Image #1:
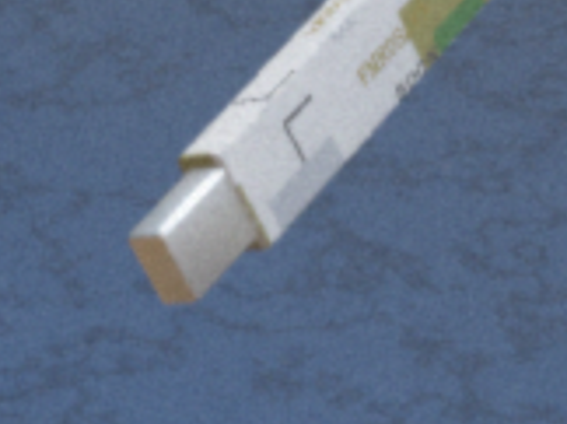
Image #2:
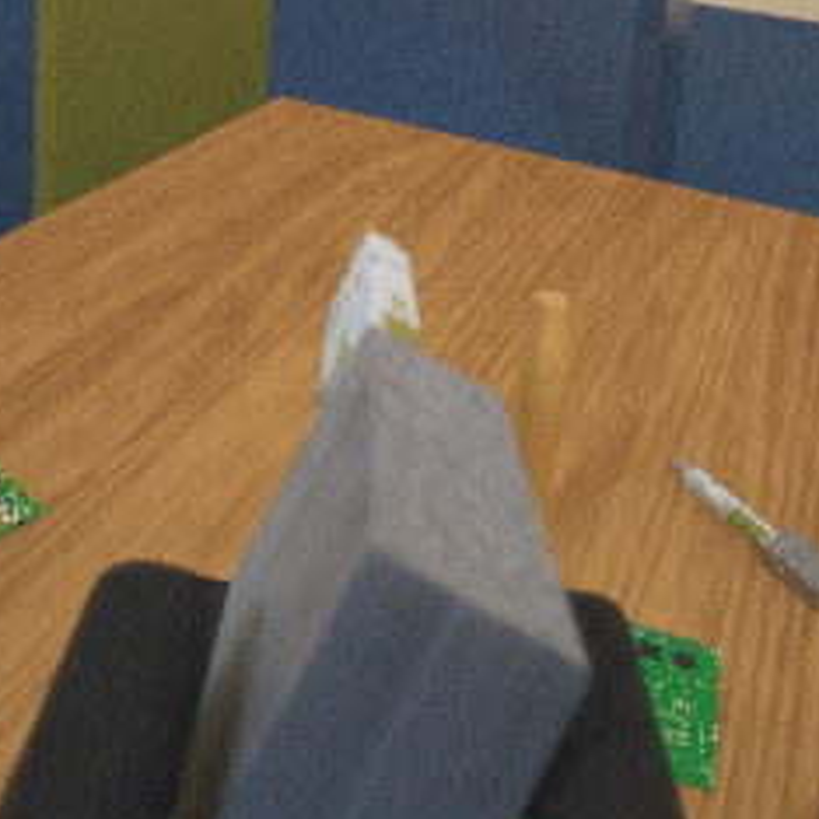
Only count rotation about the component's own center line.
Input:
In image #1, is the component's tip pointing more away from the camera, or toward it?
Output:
Toward

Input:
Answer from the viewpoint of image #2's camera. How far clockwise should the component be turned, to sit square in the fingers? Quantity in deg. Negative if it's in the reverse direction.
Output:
-25
